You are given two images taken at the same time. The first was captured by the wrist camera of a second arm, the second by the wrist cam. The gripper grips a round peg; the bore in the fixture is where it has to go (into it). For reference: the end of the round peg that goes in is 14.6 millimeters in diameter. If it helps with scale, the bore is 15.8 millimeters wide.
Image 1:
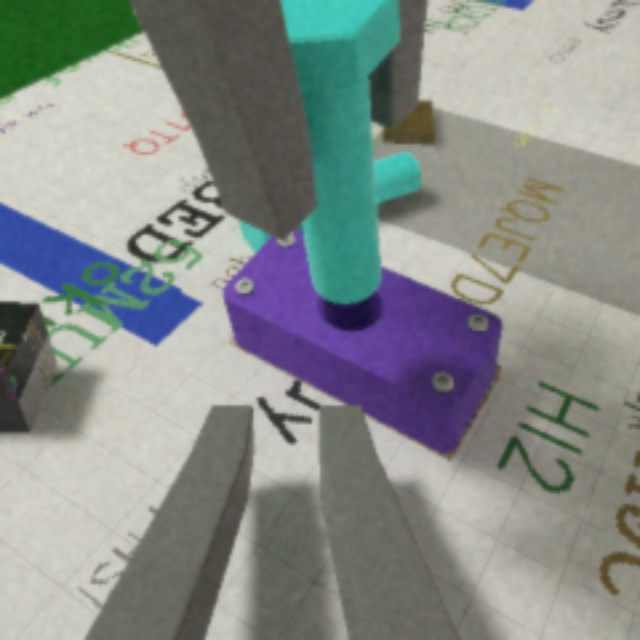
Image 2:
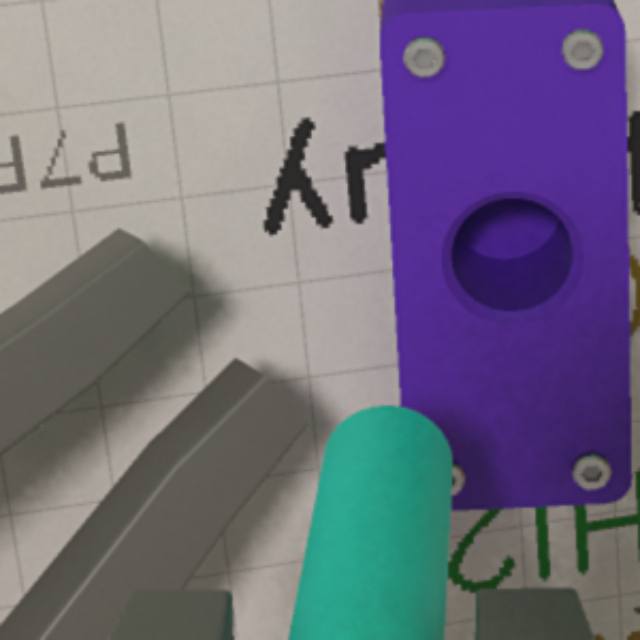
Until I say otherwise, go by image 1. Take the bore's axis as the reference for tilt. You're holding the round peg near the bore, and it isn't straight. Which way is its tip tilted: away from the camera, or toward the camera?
away
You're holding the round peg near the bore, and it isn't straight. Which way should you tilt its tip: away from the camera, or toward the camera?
toward
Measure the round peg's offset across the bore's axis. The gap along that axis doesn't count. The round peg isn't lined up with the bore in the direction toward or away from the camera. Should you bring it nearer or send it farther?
Farther
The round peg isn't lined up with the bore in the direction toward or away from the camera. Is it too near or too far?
Too near
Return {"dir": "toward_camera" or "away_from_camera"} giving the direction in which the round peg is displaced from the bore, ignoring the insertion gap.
{"dir": "toward_camera"}
